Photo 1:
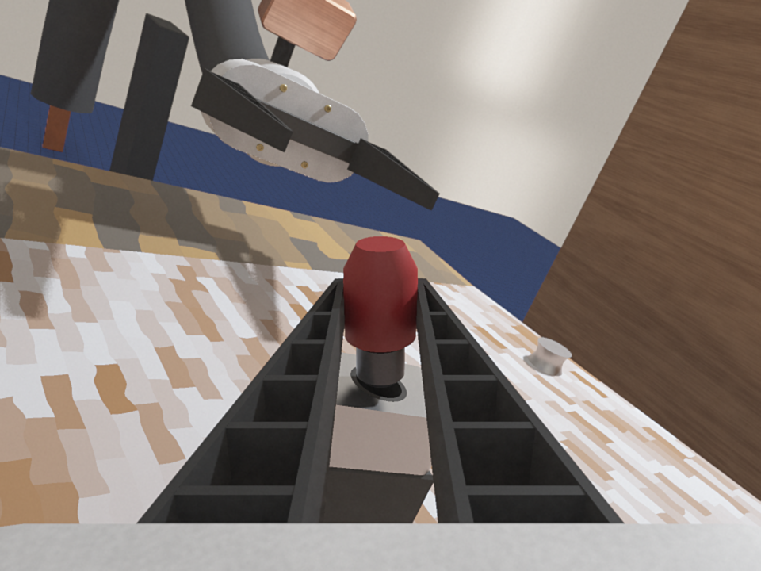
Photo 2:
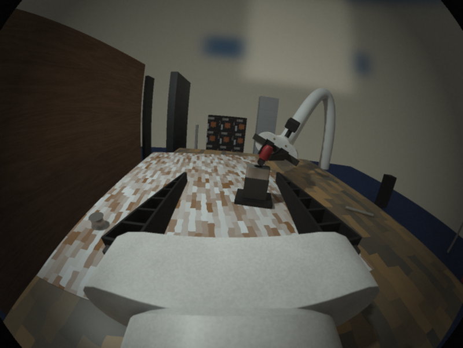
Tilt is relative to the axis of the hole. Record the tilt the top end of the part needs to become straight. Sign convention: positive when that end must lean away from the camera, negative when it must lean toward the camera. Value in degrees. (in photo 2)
4°
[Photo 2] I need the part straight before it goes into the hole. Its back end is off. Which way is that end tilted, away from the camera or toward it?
Toward the camera.
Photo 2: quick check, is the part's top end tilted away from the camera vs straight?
no
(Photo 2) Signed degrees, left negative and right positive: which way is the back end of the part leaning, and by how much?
+21°
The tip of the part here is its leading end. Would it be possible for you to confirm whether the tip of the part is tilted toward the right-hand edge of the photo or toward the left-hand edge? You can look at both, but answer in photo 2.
It is tilted toward the left-hand edge.
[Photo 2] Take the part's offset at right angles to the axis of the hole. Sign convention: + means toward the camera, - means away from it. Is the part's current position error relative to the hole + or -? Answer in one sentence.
The error is -.
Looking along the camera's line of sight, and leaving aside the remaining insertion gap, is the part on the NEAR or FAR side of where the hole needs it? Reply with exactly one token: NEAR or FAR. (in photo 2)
FAR
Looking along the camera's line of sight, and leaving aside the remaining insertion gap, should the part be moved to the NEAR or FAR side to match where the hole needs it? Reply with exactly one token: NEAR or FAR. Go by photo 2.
NEAR
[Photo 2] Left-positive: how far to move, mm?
1.8 mm
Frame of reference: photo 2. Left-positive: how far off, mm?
-1.8 mm
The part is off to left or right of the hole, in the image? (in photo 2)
Right
